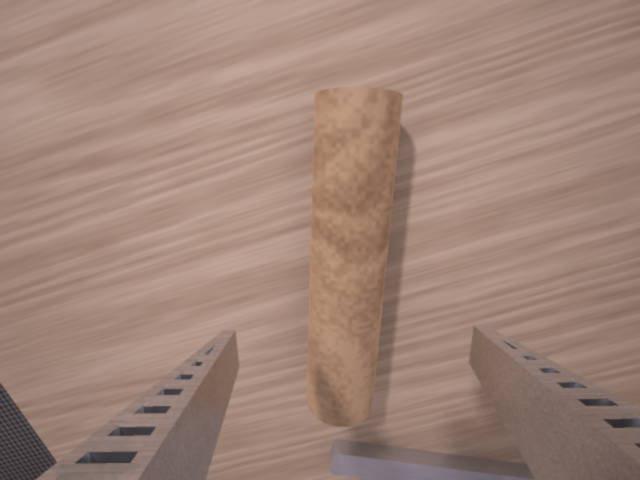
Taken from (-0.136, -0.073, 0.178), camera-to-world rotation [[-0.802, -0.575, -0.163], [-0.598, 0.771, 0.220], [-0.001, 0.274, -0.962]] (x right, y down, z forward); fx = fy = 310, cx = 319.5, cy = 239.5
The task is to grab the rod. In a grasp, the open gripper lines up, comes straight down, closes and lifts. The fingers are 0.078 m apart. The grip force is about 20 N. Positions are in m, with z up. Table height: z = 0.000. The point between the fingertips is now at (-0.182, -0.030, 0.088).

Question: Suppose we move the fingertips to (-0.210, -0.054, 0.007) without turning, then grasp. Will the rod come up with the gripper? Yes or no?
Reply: No

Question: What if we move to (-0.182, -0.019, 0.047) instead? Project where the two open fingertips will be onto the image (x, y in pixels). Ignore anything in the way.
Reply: (247, 310) and (413, 307)

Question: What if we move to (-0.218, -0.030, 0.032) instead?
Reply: (321, 318) and (469, 315)

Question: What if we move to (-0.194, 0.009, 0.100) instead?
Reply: (193, 469) and (428, 465)

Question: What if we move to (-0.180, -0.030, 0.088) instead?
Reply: (230, 344) and (465, 340)

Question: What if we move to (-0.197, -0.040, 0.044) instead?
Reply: (299, 293) and (464, 290)

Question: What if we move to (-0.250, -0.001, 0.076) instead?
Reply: (341, 459) and (524, 456)

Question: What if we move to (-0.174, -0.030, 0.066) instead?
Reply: (234, 304) and (430, 300)
